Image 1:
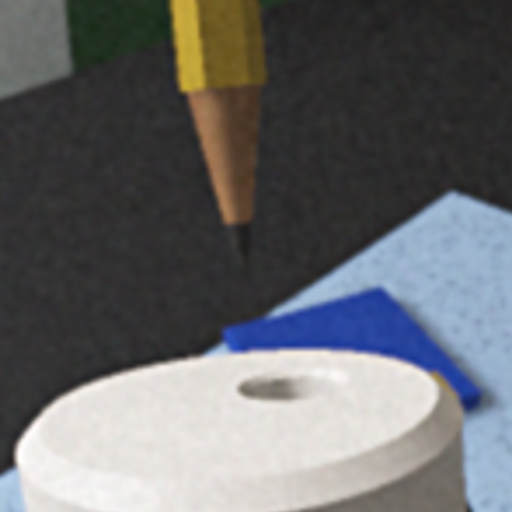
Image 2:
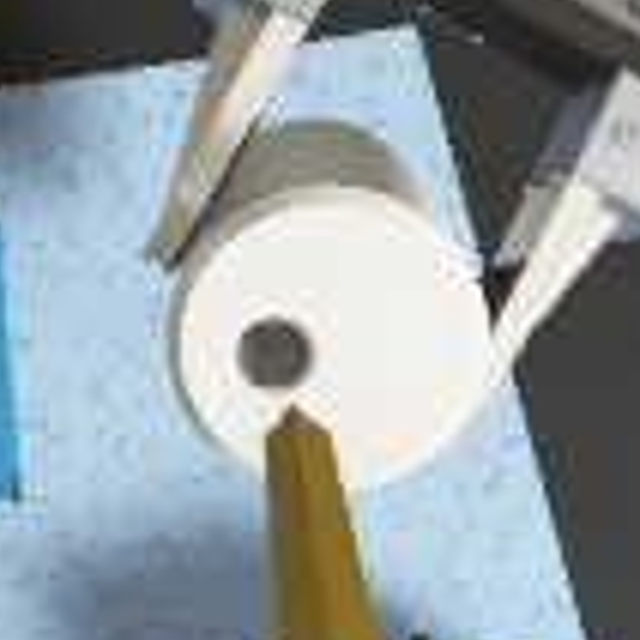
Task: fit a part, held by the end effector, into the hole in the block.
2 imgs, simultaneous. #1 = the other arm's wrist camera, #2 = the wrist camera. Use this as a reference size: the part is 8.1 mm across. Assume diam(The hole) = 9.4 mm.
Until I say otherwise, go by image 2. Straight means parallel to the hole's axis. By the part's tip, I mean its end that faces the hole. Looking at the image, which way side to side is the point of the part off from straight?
Left
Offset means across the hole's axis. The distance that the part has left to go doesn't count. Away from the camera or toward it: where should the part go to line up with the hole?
Toward it
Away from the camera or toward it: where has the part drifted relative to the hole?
Away from it
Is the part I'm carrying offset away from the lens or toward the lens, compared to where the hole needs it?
It's offset away from the lens.
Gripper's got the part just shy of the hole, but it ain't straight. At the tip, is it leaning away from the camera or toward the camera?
Away
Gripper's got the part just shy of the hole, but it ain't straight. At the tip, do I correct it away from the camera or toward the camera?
Toward
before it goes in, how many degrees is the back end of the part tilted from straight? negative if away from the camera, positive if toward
+2°
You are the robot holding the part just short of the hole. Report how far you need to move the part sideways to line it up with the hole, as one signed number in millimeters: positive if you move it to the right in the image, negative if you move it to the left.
-2.1 mm
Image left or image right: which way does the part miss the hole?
Image right
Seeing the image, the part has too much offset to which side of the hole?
The right
